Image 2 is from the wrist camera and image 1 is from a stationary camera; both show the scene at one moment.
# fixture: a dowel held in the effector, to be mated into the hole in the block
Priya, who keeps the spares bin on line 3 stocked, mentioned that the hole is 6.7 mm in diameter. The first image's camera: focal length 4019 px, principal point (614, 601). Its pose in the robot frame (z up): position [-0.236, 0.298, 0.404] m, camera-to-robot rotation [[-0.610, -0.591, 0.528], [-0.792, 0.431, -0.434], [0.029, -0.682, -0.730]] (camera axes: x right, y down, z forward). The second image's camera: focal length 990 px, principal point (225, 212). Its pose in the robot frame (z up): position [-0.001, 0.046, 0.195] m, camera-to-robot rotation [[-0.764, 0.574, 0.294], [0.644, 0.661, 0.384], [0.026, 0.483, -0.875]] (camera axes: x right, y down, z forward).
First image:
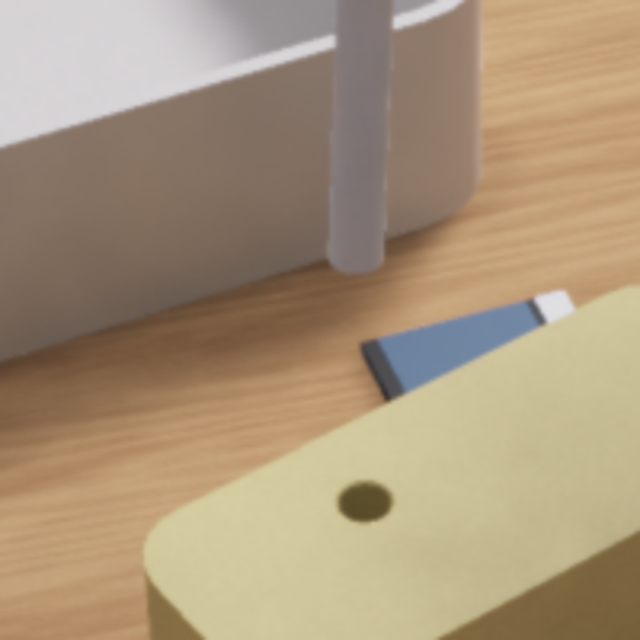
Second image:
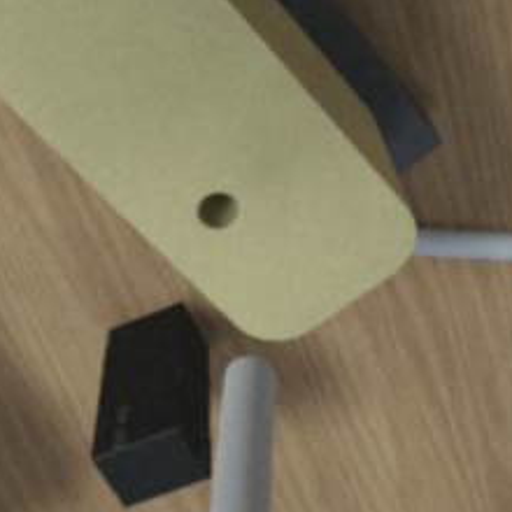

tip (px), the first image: (356, 257)
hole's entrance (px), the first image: (364, 501)
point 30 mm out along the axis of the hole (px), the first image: (360, 319)
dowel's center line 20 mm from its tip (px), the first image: (361, 111)
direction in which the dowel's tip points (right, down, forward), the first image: [-0.07, 0.74, 0.67]
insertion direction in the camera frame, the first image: [-0.03, 0.68, 0.73]
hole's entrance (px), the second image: (219, 212)
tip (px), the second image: (250, 377)
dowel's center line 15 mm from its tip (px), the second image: (244, 459)
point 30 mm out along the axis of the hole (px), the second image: (223, 320)
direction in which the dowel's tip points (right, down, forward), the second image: [0.06, -0.45, 0.89]
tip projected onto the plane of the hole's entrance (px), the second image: (237, 211)
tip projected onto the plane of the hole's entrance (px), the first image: (362, 519)
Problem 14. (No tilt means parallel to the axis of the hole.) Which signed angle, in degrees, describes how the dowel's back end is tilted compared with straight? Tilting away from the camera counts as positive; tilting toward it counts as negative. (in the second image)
-2.4°
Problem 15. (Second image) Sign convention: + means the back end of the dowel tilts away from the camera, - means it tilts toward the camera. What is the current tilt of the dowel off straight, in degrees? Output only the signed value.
-2.4
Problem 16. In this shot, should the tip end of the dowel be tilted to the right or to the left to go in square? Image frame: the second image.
It should be tilted to the left.
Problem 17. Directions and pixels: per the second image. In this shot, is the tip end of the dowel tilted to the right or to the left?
It's tilted to the right.
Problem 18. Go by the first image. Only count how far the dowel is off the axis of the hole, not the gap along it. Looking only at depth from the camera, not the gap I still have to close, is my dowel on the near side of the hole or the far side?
It's on the near side.
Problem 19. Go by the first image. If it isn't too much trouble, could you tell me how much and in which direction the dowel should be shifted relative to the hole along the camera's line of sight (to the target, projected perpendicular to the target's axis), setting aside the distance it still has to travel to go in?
3.0 mm away from the camera
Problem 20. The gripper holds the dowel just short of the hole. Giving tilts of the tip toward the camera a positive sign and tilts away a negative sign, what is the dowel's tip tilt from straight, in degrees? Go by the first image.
+4.9°
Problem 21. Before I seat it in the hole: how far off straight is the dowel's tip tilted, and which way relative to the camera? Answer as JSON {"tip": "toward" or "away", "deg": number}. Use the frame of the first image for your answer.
{"tip": "toward", "deg": 4.9}
